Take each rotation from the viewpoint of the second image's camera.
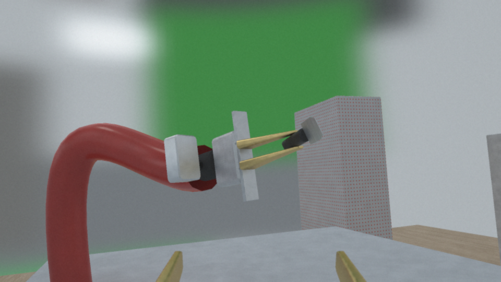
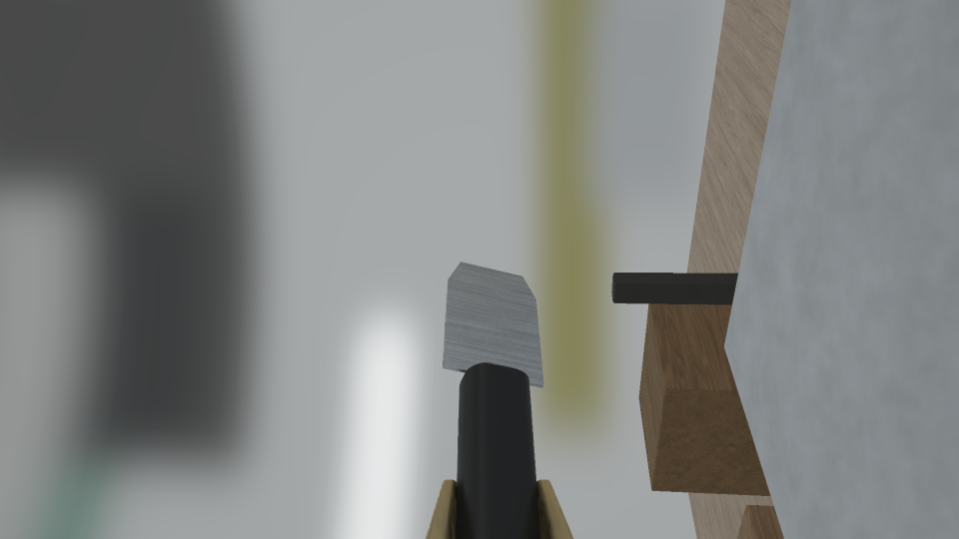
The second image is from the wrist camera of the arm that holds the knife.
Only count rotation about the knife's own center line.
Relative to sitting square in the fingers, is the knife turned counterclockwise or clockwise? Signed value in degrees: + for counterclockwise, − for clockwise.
-18
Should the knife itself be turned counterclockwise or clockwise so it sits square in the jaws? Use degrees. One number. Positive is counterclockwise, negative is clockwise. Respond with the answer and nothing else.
18
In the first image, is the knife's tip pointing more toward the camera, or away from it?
toward
